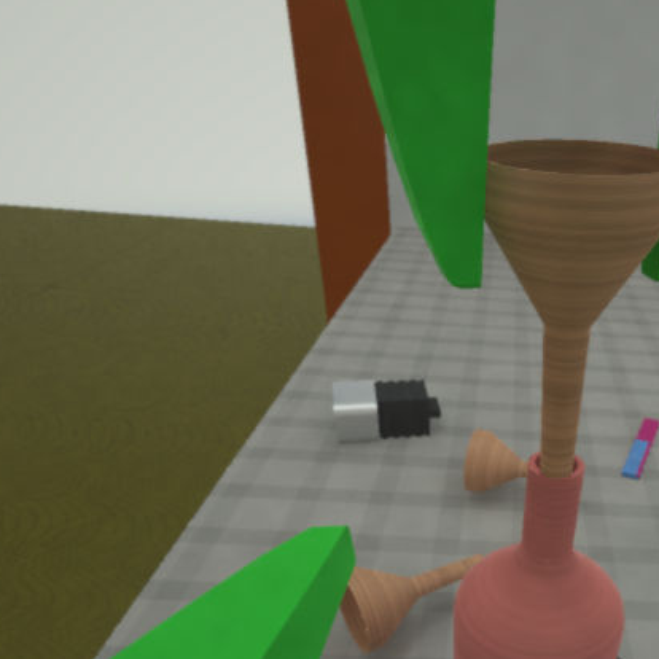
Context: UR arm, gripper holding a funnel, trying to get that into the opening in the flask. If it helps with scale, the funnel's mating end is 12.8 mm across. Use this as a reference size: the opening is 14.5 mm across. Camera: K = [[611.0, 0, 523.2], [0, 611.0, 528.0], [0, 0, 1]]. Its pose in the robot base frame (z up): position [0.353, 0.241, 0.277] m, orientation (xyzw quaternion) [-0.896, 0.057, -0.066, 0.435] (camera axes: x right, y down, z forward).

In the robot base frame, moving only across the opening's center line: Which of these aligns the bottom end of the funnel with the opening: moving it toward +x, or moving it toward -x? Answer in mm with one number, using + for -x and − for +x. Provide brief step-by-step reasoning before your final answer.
Move to the right ≈ -0.1 mm, along [0.96, -0.26, 0.00]
Move further from the camera ≈ 8.2 mm, along [0.26, 0.96, 0.00]
x: -0.1 × 0.96 + 8.2 × 0.26 = 2.0 mm
=> -2.0
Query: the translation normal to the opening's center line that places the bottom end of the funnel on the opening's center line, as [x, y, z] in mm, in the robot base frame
[2.1, 7.9, 0.0]
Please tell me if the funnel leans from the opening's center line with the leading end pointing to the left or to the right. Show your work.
Leading end at (556, 469)
50 mm back along its center line: (568, 312)
If it were straight, that would be at (575, 311)
The difference has a component of 6.7 px to the left
At about 3.76 px/mm, that's 6.7 / 3.76 = 1.8 mm
Its tail end leans asin(1.8 / 50) = 2° that way, so its leading end points to the right
=> right
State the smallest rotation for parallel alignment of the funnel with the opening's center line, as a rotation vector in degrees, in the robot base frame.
[-1, 2, 0]
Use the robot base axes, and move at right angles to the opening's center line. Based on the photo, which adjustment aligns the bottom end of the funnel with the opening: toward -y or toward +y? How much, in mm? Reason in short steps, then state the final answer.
Move to the right ≈ -0.1 mm, along [0.96, -0.26, 0.00]
Move further from the camera ≈ 8.2 mm, along [0.26, 0.96, 0.00]
y: -0.1 × -0.26 + 8.2 × 0.96 = 7.9 mm
=> +y, 7.9 mm
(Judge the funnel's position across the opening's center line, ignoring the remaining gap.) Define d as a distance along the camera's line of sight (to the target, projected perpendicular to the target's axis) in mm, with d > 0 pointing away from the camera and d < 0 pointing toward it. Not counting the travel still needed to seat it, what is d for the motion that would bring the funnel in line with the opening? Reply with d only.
8.2
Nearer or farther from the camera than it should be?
nearer
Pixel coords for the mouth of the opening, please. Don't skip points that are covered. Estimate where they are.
(556, 463)
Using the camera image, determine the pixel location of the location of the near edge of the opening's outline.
(555, 474)
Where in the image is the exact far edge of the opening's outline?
(558, 452)
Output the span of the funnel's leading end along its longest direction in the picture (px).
32 px
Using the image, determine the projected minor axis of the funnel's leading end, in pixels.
18 px
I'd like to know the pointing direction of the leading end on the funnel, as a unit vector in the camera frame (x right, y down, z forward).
[-0.03, 0.77, 0.64]
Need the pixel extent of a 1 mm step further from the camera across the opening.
1.6
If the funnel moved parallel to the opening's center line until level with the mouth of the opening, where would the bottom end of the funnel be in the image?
(555, 476)
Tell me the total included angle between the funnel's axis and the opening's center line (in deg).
3°
